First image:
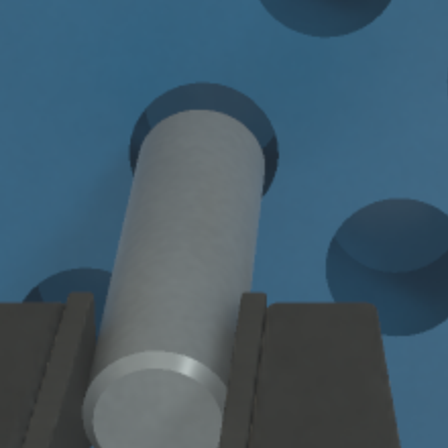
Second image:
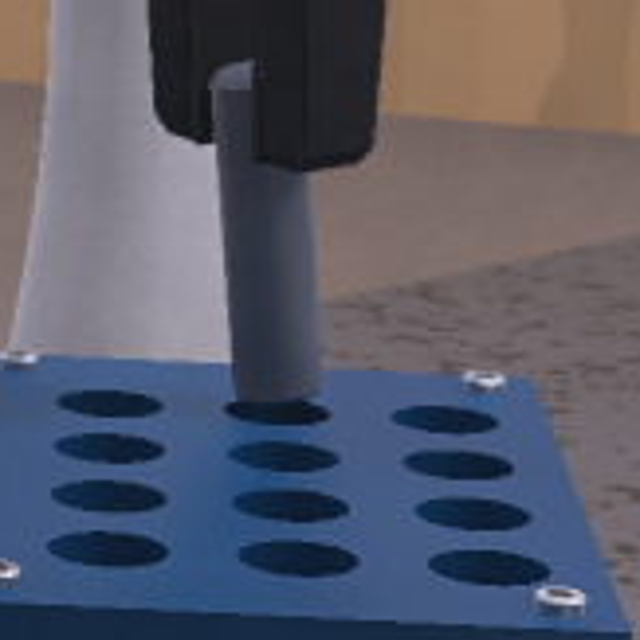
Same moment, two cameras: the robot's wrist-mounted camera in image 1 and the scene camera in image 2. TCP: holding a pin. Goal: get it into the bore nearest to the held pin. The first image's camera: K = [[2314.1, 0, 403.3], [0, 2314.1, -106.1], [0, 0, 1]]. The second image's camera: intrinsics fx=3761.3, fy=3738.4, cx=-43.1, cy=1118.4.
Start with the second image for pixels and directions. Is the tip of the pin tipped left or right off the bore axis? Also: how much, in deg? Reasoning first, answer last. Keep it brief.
Tip at [279, 393]
20 mm back along its center line: [265, 193]
If it were straight, that would be at [294, 189]
The difference has a component of 28.7 px left
At about 10.45 px/mm, that's 28.7 / 10.45 = 2.7 mm
Its tail end leans asin(2.7 / 20) = 8° that way, so its tip points right
=> Right, 8°
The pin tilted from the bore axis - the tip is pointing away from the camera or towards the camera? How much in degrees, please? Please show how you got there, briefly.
If it were straight, the pin would be seen about 76° from end-on
It's seen about 72° from end-on
Its tail end leans 76 - 72 = 4° towards the camera, so its tip points away from the camera
=> Away, 4°
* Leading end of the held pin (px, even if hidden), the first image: [202, 161]
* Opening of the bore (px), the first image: [204, 153]
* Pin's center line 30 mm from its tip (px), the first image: [161, 405]
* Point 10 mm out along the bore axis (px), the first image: [194, 203]
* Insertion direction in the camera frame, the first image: [-0.02, -0.22, 0.97]
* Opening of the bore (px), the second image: [277, 411]
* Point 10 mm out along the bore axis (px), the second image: [284, 311]
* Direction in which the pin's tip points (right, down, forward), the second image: [0.11, 0.87, 0.48]
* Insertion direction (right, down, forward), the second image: [-0.04, 0.90, 0.43]
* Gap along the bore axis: 1.8 mm
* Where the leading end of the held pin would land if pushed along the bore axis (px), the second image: [277, 411]
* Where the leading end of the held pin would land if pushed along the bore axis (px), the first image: [203, 153]
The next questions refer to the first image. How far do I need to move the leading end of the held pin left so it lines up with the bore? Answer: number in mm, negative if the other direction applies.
0.0
